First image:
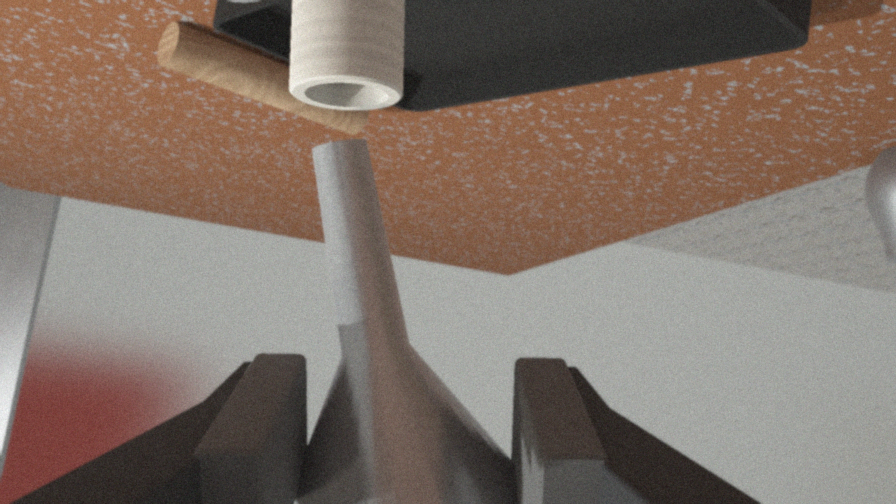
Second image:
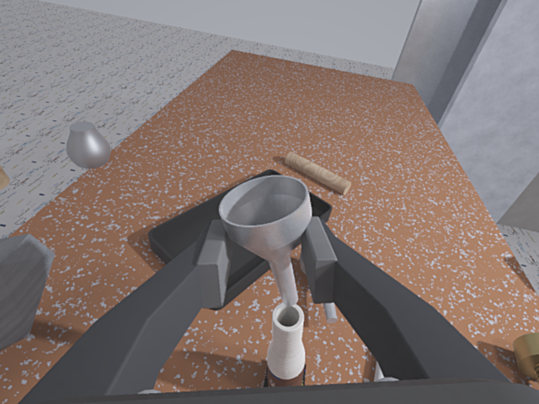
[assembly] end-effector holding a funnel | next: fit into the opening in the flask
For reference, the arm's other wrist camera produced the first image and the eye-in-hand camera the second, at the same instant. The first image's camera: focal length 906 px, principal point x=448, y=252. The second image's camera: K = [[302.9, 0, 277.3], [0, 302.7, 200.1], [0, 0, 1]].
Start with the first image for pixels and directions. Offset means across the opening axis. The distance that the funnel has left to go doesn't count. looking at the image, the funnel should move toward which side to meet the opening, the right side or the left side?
the right side
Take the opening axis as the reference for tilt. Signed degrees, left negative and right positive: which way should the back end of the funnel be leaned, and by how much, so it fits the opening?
-12°
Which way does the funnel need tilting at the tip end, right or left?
Right
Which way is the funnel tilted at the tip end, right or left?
Left
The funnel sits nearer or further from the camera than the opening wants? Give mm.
Further, 5.7 mm.
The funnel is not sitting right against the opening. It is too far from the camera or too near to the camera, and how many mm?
Too far from the camera, by 5.7 mm.
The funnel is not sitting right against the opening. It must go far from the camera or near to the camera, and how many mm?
Near to the camera, by 5.7 mm.
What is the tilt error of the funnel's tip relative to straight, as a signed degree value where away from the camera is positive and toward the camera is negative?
-5°
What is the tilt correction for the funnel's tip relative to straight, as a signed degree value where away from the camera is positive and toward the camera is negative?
+5°
